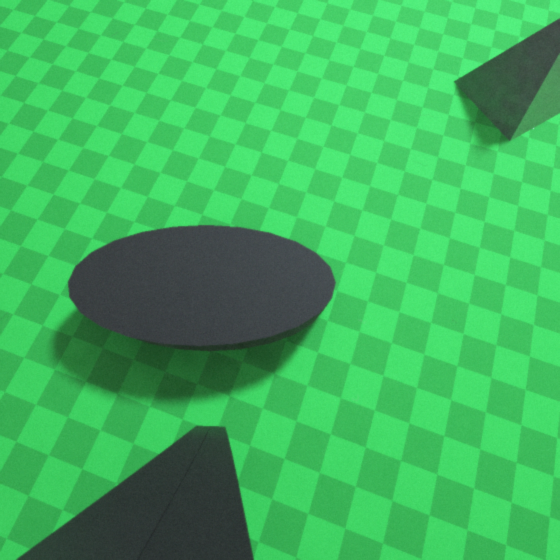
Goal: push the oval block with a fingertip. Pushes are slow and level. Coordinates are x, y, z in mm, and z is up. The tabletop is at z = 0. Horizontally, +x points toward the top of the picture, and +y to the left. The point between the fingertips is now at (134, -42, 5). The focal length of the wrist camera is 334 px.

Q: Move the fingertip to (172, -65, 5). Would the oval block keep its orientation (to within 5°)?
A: No
